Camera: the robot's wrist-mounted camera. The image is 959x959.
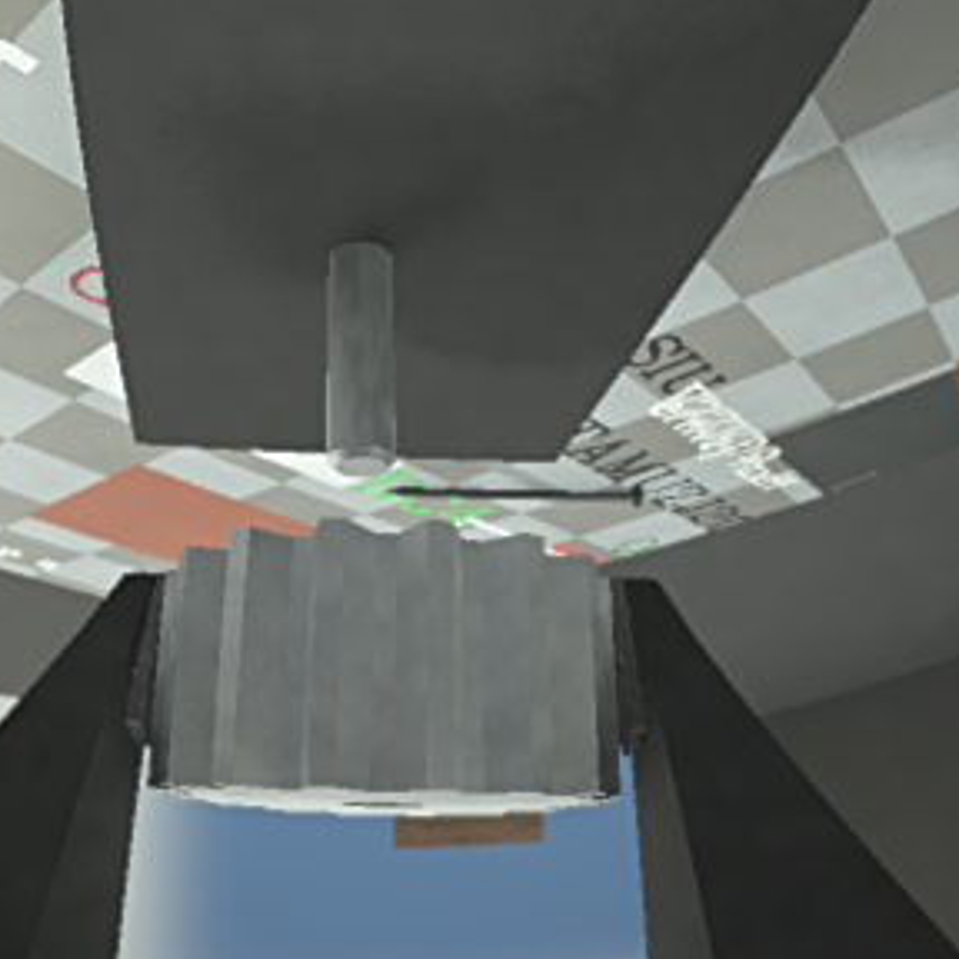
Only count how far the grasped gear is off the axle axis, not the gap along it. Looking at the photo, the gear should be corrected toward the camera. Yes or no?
No
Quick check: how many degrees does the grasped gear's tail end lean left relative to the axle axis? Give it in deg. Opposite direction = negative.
2.6
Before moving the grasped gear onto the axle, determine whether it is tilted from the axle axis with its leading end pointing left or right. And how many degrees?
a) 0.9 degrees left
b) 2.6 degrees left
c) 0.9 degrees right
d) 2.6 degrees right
d
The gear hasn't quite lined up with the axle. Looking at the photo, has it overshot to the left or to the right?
It has overshot to the right.
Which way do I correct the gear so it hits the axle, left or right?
left
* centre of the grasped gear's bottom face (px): (387, 593)
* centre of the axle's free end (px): (361, 468)
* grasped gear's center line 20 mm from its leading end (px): (384, 777)
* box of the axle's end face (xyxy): [335, 457, 387, 478]
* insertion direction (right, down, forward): [-0.04, -0.85, 0.52]
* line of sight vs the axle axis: 66.8 degrees
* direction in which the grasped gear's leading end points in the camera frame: [0.01, -0.85, 0.53]
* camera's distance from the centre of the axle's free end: 11.2 cm
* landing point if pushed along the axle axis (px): (384, 454)
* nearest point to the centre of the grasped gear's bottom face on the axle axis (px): (363, 603)
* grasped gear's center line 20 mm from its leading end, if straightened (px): (392, 777)
